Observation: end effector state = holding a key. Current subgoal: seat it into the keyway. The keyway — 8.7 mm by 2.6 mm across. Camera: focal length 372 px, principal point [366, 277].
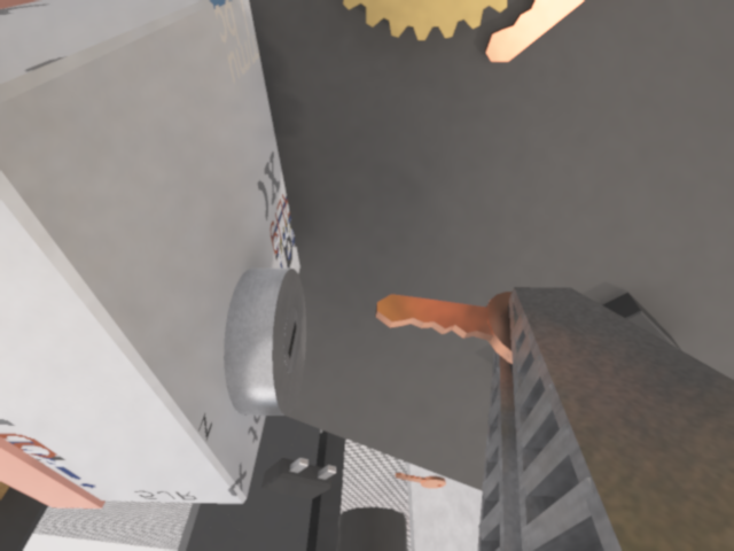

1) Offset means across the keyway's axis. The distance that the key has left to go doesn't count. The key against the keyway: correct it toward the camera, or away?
away

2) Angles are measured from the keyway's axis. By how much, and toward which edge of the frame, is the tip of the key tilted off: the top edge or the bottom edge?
7° toward the top edge

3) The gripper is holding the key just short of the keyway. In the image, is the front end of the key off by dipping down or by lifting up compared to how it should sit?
up

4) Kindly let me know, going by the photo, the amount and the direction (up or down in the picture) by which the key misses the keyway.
Up, 6.4 mm

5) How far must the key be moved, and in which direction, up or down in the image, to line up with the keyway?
6.4 mm down

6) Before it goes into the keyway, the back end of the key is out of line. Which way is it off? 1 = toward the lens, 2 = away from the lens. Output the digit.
2
